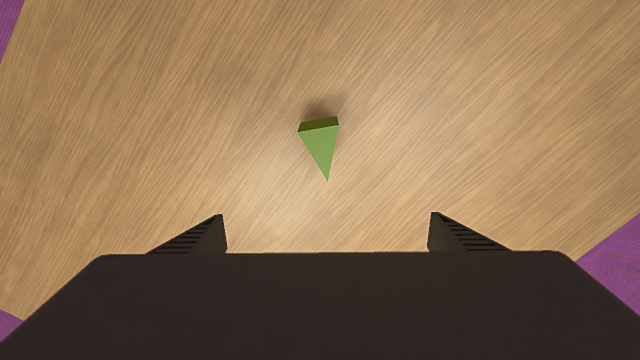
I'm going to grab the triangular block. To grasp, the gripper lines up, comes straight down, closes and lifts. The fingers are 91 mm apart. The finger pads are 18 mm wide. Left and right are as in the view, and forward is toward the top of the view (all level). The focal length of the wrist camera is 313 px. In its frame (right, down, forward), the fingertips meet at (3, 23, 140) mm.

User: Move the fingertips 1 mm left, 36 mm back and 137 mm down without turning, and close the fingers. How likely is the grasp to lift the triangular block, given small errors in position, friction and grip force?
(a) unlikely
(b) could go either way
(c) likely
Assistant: a

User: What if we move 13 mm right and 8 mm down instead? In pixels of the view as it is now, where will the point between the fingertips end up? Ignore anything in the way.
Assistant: (354, 222)

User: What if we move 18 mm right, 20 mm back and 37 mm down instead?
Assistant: (356, 228)
